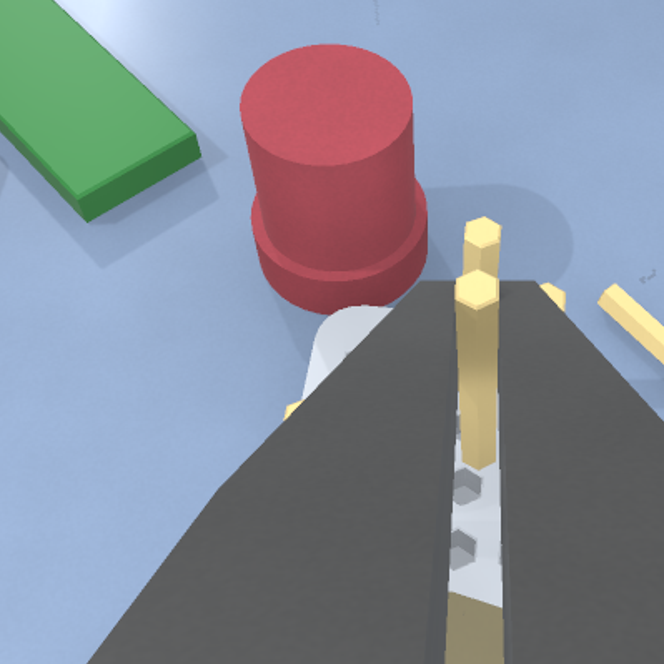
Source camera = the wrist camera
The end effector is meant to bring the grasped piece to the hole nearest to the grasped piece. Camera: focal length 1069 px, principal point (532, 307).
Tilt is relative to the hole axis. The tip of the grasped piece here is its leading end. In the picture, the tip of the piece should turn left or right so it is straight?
left
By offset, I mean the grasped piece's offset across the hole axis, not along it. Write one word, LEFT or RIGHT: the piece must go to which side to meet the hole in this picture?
LEFT
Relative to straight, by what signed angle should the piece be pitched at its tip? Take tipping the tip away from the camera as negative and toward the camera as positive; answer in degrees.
+2°
